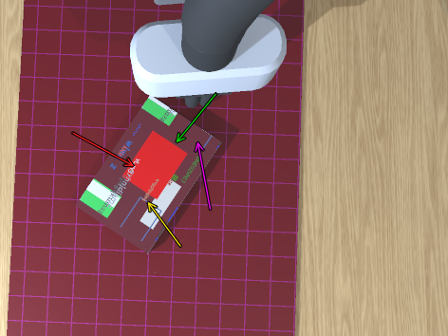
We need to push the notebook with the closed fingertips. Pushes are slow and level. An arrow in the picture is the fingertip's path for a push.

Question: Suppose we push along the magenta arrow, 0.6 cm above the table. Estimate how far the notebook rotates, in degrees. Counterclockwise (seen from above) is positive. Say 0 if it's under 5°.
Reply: 22
